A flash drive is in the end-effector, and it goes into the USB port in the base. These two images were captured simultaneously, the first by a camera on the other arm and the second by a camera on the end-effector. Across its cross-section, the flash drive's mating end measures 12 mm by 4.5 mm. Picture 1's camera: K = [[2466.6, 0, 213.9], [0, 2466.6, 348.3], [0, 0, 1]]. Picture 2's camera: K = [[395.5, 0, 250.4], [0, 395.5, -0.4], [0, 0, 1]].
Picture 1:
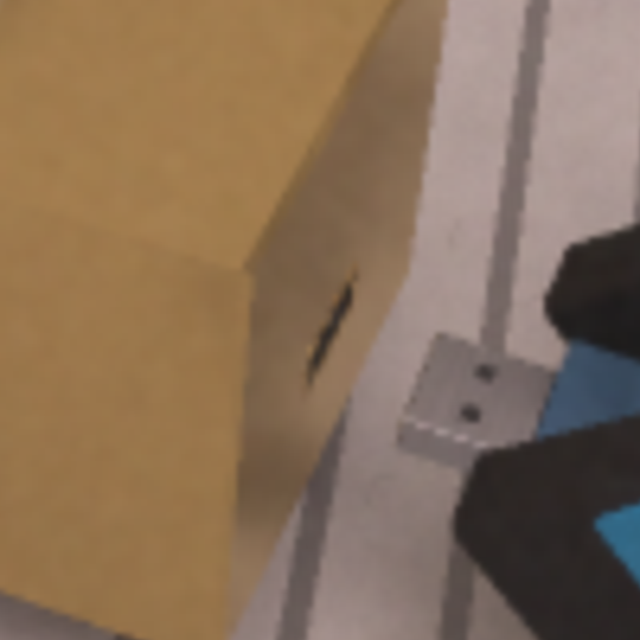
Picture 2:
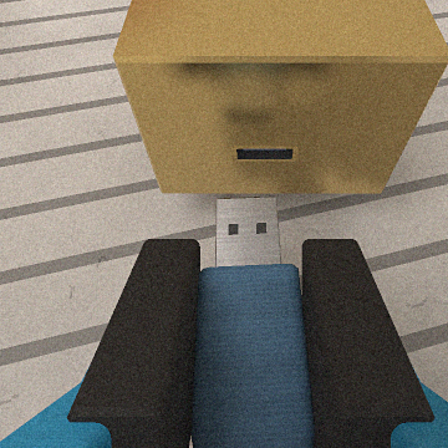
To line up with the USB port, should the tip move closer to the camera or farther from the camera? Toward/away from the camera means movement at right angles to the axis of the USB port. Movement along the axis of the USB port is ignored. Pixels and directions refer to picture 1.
farther

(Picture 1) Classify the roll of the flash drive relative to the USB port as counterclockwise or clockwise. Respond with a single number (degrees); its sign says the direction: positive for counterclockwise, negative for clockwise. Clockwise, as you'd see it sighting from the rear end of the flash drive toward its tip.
0

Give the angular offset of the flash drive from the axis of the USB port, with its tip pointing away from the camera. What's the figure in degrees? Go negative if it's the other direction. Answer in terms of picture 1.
-5

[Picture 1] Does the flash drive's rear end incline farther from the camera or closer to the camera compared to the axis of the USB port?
farther
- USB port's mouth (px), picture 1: [331, 328]
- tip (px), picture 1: [415, 389]
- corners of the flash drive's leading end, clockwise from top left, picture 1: [437, 329], [428, 360], [393, 450], [401, 419]
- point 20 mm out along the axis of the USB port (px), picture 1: [532, 391]
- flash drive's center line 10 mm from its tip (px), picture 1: [518, 423]
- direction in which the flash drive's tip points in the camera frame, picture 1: [-0.94, -0.32, 0.14]
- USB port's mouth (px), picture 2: [264, 154]
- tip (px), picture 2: [246, 200]
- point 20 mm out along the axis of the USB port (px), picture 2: [267, 258]
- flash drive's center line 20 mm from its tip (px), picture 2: [250, 327]
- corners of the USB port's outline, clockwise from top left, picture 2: [236, 148], [293, 148], [291, 159], [237, 159]
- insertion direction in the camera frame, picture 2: [0.00, -0.66, 0.75]
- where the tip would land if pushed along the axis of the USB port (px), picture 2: [246, 154]
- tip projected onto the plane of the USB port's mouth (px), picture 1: [316, 357]
